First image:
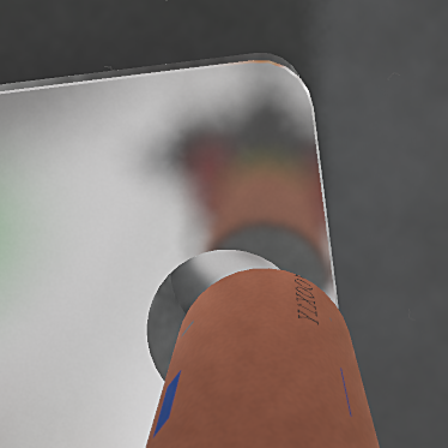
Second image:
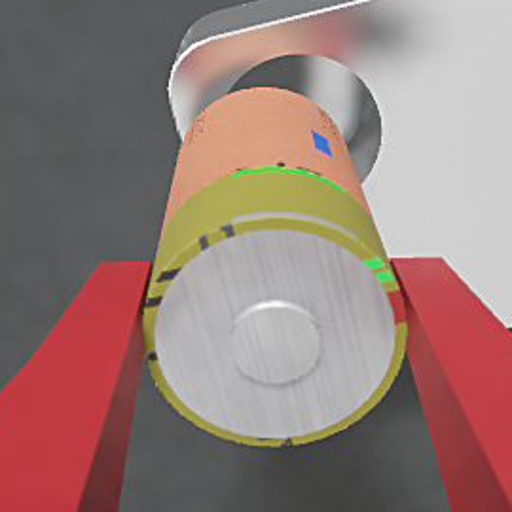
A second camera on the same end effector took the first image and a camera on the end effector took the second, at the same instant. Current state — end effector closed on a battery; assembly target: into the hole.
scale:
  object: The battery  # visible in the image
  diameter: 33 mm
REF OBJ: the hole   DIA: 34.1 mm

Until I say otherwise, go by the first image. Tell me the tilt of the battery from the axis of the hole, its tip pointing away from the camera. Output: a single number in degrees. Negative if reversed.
0.0

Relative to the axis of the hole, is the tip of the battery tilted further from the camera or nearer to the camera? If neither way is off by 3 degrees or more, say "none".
none

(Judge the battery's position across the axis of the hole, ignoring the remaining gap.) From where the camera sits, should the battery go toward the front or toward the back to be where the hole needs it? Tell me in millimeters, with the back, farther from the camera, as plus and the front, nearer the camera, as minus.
+2.8 mm
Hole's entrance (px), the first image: (227, 331)
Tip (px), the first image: (264, 355)
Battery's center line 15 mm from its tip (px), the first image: (263, 415)
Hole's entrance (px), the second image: (298, 136)
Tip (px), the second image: (263, 170)
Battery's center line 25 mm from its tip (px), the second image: (266, 222)
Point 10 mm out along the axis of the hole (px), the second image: (301, 152)
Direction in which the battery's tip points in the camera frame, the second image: [0.00, -0.37, 0.93]
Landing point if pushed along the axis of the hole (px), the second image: (261, 151)
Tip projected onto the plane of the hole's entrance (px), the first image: (264, 320)
